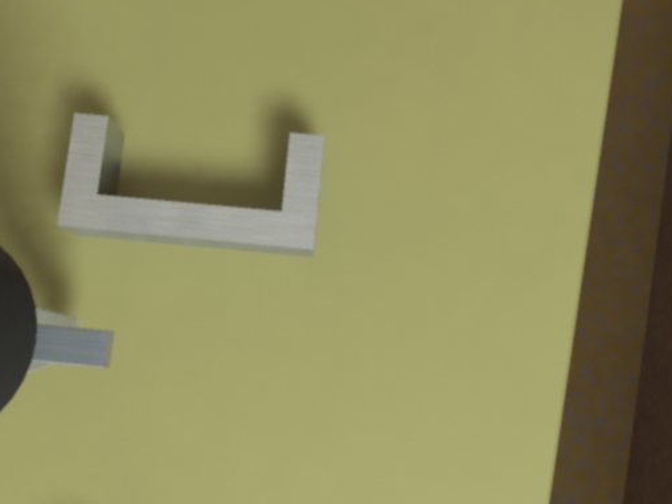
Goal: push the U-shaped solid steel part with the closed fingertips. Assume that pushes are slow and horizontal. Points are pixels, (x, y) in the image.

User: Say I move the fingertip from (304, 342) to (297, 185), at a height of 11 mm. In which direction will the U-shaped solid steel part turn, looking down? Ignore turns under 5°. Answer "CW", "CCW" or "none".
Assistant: CCW

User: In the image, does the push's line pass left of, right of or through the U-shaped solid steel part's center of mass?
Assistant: Right of it

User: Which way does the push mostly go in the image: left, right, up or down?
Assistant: up
